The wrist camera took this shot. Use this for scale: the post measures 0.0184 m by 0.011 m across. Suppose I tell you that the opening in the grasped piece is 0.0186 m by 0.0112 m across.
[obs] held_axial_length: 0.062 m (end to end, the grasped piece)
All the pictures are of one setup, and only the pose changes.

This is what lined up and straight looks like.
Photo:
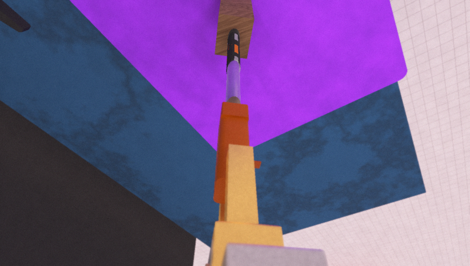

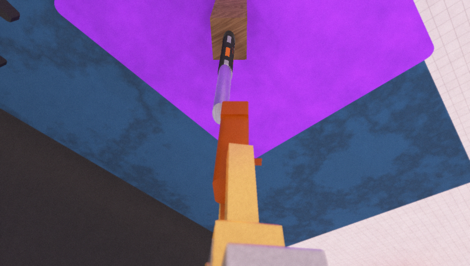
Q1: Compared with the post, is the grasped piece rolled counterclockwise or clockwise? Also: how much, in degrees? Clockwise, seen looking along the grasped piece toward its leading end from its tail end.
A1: 1° counterclockwise
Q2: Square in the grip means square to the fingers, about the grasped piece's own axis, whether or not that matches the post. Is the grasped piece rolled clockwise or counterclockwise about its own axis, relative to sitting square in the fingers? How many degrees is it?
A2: 10° counterclockwise
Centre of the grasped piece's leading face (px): (235, 115)
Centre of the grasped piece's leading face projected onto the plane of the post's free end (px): (235, 114)
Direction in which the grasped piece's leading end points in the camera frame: [0.04, -0.68, 0.74]
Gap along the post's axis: 1.5 mm

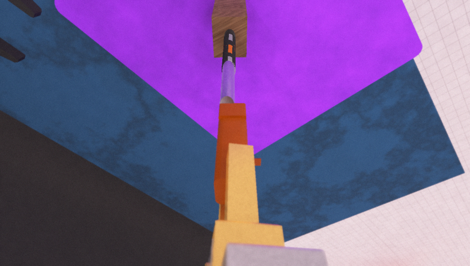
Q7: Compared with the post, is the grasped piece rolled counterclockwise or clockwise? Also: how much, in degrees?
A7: 0°
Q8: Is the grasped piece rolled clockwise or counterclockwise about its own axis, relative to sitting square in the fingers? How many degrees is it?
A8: 9° counterclockwise
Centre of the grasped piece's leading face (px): (232, 118)
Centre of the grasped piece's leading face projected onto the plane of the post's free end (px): (232, 106)
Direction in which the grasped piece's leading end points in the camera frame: [0.00, -0.65, 0.76]
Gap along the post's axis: 13.3 mm

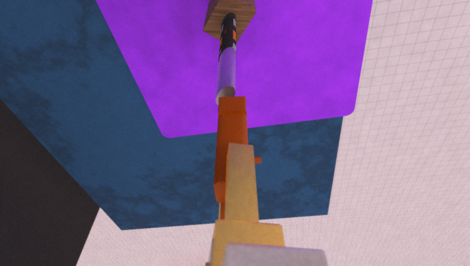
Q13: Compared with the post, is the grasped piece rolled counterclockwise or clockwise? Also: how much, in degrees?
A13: 34° counterclockwise
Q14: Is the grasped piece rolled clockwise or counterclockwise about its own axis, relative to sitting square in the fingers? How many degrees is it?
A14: 10° counterclockwise
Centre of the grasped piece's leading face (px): (233, 110)
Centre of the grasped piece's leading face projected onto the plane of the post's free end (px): (233, 104)
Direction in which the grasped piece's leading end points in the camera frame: [0.00, -0.74, 0.68]
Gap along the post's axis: 6.9 mm
